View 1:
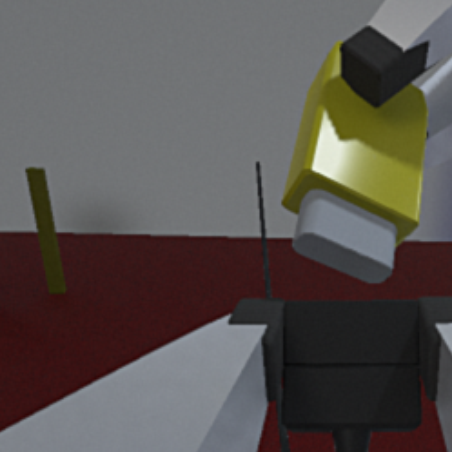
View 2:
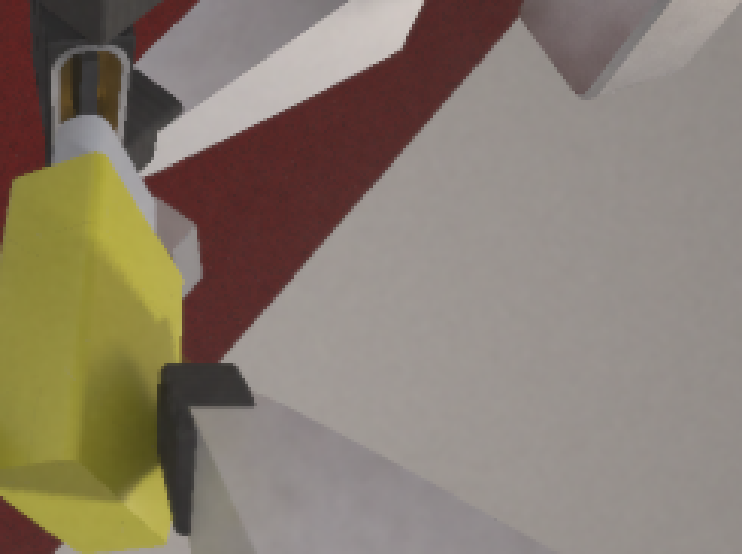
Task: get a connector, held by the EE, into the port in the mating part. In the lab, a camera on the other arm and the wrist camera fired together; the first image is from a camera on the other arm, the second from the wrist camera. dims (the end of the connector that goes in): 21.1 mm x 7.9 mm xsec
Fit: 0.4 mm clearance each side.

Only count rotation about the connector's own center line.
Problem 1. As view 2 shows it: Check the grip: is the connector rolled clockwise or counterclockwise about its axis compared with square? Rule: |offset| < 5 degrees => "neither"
counterclockwise
